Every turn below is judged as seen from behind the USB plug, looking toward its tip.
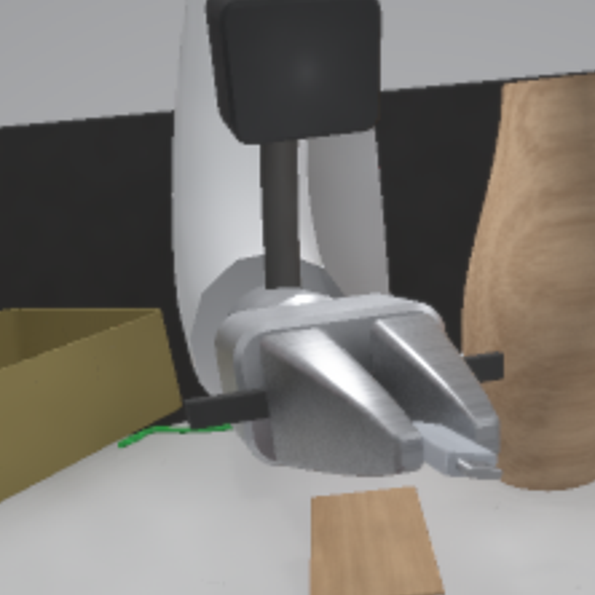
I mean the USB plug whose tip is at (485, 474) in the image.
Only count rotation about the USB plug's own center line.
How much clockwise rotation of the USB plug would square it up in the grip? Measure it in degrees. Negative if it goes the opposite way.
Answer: 14
